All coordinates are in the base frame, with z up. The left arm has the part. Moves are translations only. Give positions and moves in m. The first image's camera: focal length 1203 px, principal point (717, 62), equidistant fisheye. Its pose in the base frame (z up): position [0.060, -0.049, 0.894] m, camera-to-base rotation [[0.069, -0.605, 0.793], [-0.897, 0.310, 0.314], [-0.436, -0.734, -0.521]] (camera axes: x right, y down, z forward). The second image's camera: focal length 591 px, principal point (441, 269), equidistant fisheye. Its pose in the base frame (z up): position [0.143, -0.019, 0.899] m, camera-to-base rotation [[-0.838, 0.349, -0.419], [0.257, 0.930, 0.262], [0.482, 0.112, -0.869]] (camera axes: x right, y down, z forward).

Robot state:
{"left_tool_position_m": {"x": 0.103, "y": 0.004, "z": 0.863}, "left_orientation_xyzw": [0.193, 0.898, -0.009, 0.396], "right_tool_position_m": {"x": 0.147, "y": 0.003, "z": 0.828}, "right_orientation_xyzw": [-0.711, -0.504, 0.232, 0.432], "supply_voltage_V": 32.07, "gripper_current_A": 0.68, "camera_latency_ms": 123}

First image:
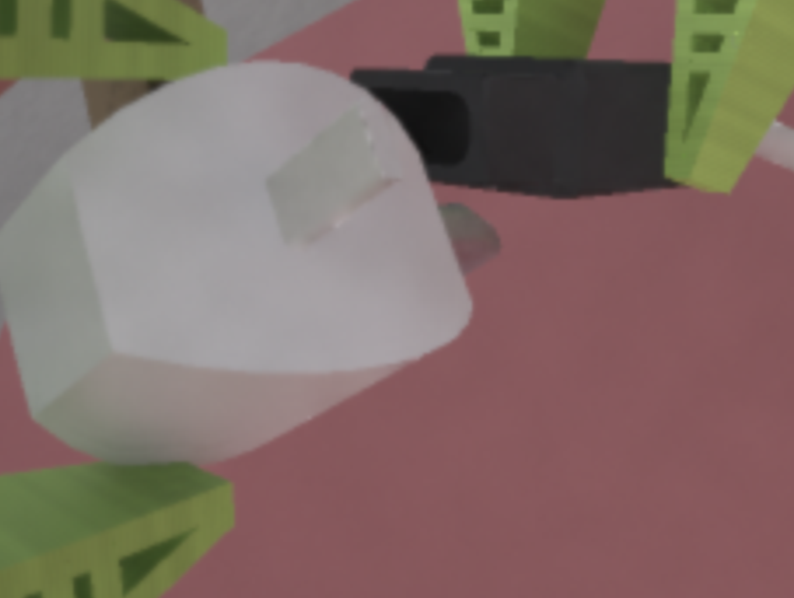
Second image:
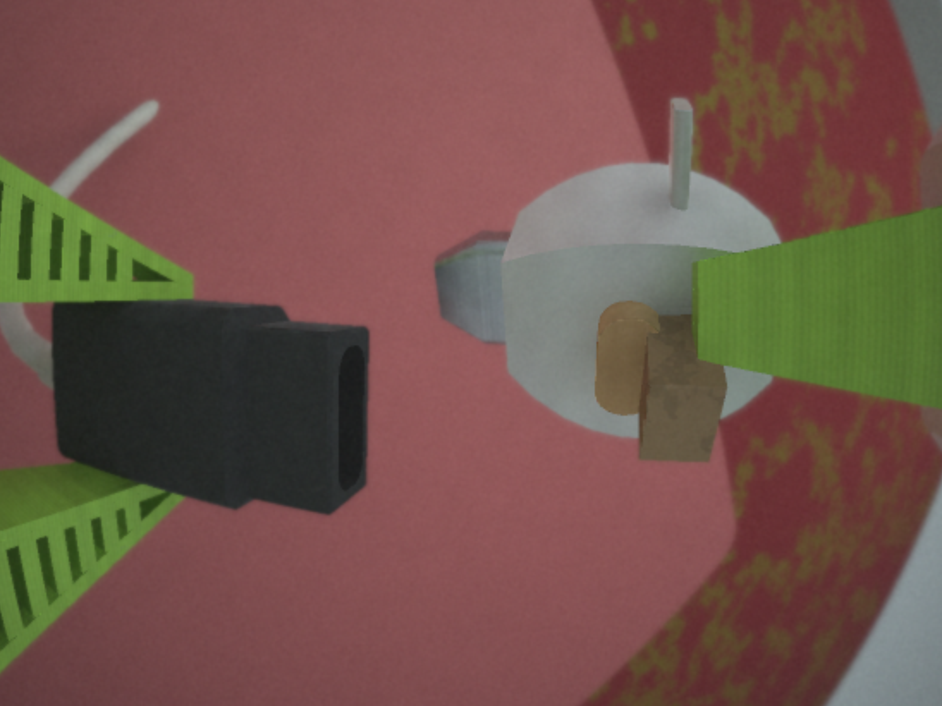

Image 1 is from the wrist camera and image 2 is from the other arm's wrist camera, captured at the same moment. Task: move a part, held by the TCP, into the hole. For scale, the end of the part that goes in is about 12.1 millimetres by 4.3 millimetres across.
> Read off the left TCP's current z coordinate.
0.863 m
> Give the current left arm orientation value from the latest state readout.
[0.193, 0.898, -0.009, 0.396]
